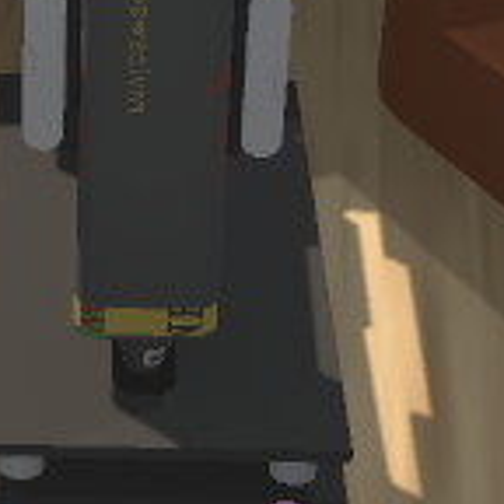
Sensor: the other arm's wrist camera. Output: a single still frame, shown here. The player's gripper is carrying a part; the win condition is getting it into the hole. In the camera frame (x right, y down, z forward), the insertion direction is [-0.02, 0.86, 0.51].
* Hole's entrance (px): x=143, y=359
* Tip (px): x=143, y=349
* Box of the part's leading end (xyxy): [125, 327, 161, 372]
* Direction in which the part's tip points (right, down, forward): [-0.02, 0.86, 0.51]
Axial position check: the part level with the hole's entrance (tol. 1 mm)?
Yes
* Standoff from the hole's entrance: 0.2 mm
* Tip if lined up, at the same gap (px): x=143, y=358
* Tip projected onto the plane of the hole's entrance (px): x=143, y=351
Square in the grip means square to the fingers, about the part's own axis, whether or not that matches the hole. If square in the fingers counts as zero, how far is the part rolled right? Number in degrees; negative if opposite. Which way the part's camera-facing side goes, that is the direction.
0
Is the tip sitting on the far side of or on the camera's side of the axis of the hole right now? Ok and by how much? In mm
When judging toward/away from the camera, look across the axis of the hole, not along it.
Far side, 1.6 mm
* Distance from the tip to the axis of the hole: 1.6 mm
